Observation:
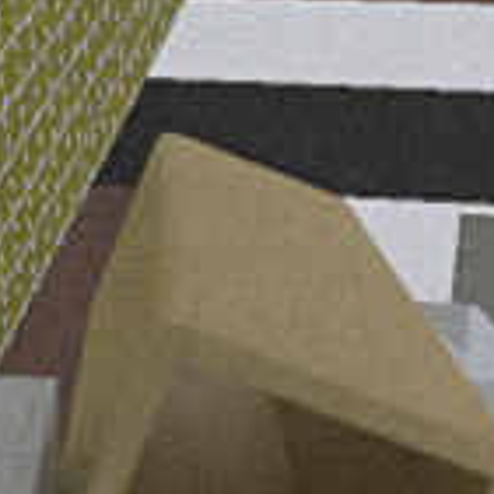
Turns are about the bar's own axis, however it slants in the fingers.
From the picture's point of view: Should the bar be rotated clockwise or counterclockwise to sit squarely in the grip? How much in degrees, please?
21° counterclockwise
